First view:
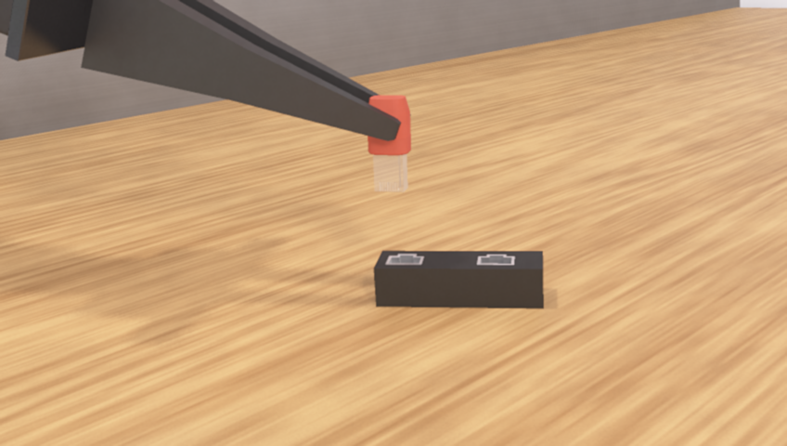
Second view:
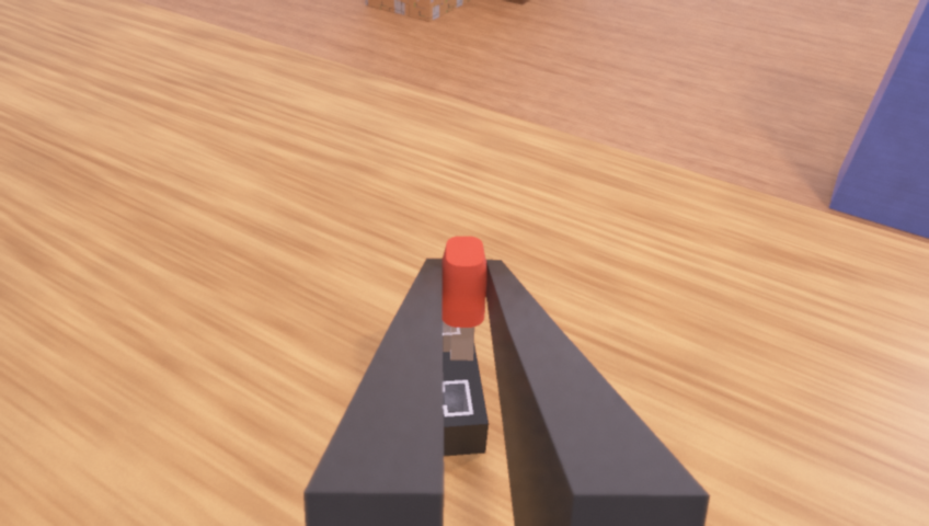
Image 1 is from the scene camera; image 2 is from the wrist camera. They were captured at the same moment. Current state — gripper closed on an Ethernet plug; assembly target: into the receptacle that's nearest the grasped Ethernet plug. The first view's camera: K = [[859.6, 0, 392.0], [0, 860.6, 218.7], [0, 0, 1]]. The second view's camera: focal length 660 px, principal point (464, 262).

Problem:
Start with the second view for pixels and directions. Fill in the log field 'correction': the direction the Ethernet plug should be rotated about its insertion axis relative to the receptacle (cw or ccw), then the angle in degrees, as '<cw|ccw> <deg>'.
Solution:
ccw 6
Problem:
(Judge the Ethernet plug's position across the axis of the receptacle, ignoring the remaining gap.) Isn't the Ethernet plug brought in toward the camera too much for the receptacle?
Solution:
Yes
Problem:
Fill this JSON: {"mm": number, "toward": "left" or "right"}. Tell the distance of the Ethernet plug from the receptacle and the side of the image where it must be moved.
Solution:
{"mm": 1, "toward": "left"}
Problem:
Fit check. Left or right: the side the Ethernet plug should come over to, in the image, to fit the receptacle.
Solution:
Left
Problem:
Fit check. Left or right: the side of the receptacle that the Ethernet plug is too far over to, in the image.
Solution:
Right
